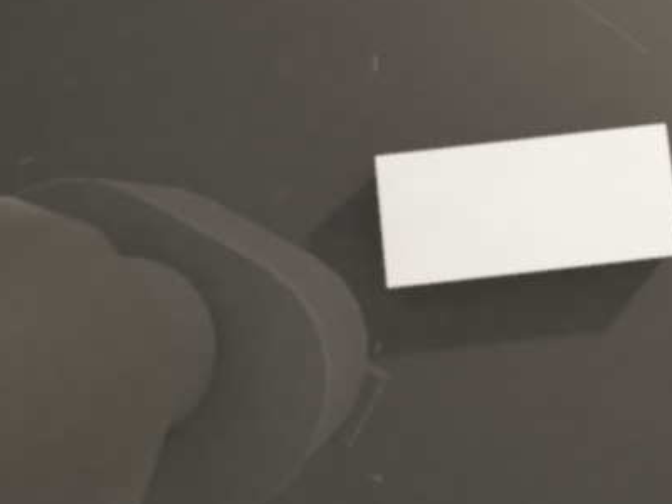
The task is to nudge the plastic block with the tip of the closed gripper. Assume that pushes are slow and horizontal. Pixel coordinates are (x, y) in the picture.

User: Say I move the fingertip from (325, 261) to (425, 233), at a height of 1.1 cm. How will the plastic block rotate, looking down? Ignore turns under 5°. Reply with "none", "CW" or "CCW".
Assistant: none
